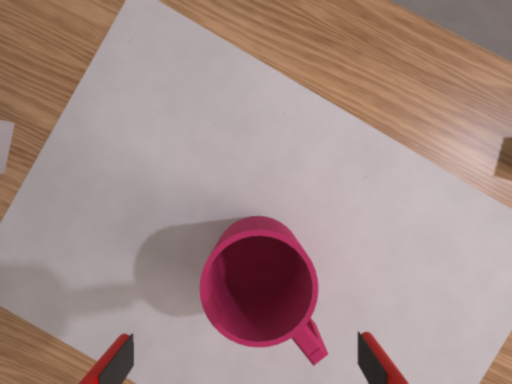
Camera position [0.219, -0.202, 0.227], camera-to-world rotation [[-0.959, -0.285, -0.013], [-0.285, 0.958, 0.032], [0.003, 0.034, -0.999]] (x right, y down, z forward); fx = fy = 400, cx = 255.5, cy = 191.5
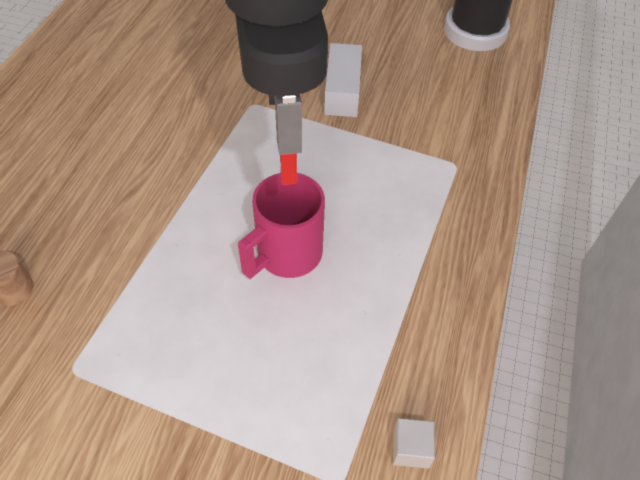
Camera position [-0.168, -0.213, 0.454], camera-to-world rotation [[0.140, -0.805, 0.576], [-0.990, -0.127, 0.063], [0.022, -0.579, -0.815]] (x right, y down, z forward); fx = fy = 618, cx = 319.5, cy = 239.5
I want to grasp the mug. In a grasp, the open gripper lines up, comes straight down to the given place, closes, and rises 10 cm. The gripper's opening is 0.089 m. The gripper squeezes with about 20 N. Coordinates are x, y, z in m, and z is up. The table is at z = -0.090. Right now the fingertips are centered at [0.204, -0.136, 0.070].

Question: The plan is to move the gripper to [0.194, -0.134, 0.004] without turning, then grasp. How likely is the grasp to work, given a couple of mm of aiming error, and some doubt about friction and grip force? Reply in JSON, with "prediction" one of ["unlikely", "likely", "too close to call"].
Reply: {"prediction": "unlikely"}

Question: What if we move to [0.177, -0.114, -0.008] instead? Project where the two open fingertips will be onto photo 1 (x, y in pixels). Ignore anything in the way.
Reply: [206, 340] and [355, 339]

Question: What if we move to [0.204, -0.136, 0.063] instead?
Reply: [139, 342] and [352, 340]

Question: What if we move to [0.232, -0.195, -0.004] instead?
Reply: [154, 184] and [308, 183]

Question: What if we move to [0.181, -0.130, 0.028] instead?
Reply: [198, 338] and [375, 337]
